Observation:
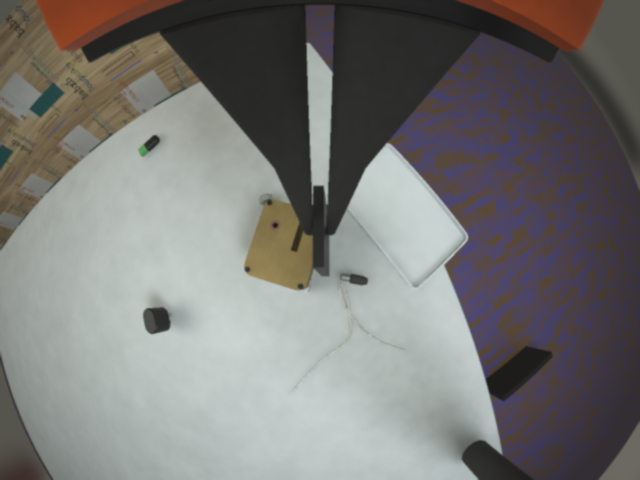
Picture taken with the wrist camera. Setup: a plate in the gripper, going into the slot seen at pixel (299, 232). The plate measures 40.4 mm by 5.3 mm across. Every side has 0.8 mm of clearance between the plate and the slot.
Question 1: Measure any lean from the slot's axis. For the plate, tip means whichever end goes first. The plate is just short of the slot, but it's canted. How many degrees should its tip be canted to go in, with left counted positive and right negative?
+4°

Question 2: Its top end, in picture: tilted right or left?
left

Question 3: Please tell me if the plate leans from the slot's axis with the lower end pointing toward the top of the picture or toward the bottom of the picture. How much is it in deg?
1° down

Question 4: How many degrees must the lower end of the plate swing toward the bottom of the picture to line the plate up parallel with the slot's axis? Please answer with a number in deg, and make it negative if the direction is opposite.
-1

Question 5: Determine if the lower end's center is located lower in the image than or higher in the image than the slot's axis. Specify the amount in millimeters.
30.2 mm lower

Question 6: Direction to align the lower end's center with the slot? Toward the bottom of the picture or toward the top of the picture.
up

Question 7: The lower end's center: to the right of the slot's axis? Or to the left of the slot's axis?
right

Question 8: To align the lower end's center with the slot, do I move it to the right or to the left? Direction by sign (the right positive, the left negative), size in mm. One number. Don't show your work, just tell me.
-26.5

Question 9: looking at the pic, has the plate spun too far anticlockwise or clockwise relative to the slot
anticlockwise

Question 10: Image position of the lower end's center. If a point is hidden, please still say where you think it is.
[325, 247]

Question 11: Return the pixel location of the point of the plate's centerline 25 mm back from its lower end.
[323, 240]

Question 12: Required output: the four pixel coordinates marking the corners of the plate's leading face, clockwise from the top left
[322, 220], [329, 219], [329, 276], [322, 276]

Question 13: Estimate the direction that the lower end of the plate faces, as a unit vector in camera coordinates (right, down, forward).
[0.08, 0.21, 0.97]

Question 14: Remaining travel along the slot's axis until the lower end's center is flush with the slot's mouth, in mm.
Can't tell exactly from nearly end-on: about 64 to 91 mm. A side view would settle it.

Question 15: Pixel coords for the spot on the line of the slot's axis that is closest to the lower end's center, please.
[289, 206]

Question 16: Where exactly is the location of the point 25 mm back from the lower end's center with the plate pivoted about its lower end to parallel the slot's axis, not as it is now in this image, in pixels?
[326, 241]

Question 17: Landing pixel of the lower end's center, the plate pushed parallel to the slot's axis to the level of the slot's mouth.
[324, 260]
